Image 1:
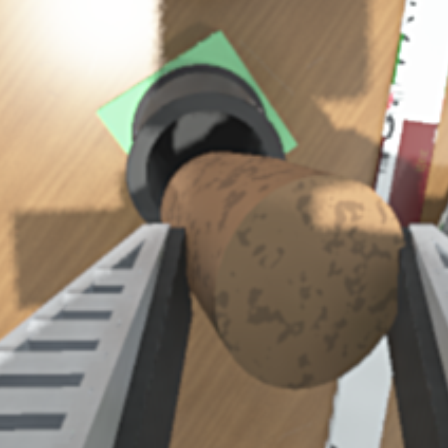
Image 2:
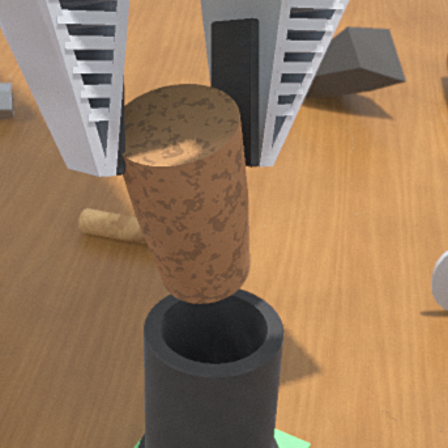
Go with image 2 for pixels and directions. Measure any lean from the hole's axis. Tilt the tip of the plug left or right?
Left
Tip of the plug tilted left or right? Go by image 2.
Right
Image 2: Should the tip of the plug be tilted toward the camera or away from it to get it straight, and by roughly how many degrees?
Toward the camera, 10°
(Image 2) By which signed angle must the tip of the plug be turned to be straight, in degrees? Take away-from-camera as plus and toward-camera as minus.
-10°
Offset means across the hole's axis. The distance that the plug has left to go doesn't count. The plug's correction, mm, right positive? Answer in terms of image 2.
2 mm
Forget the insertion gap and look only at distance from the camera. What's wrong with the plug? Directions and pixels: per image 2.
Too far from the camera.
